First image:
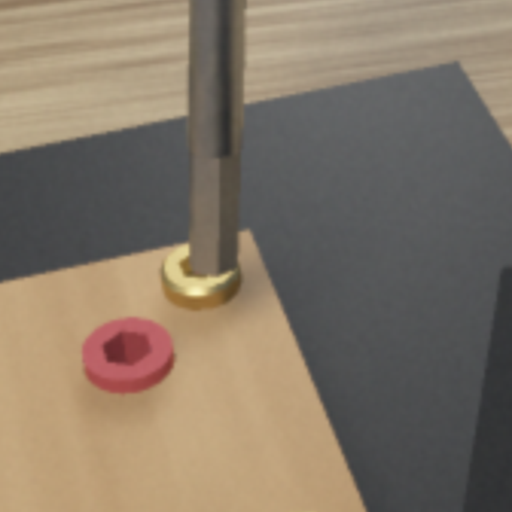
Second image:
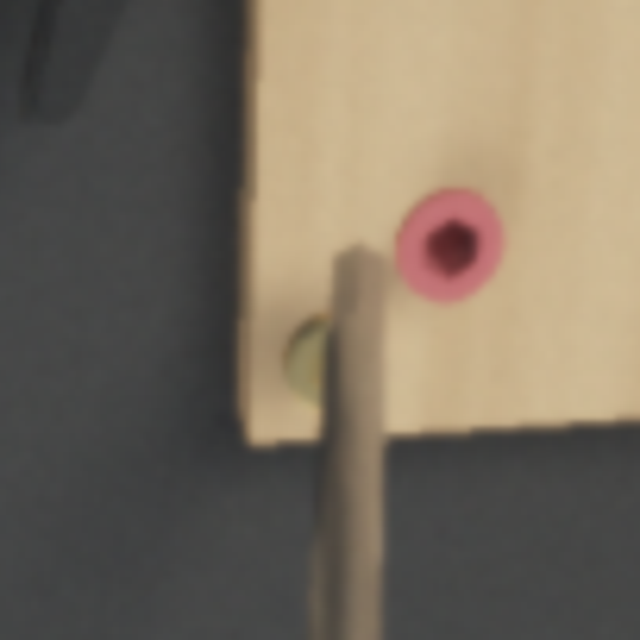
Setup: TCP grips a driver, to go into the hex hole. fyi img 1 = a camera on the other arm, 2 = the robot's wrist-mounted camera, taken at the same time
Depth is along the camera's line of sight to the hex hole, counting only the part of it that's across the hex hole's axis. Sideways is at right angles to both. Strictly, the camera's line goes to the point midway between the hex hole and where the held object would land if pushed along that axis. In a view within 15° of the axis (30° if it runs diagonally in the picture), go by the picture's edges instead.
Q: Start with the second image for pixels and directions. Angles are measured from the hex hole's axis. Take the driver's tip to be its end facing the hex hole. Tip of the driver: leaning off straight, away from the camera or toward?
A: Toward
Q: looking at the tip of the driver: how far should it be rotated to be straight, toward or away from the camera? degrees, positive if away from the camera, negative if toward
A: +5°
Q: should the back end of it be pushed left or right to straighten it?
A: right
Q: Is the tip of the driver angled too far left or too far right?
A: Too far right
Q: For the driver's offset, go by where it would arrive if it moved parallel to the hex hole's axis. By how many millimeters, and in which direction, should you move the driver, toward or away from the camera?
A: 5 mm away from the camera
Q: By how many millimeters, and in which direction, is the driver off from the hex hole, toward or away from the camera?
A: 5 mm toward the camera
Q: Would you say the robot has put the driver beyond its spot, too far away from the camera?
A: No
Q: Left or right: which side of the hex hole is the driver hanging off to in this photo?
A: left
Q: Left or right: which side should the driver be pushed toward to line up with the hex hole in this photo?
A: right
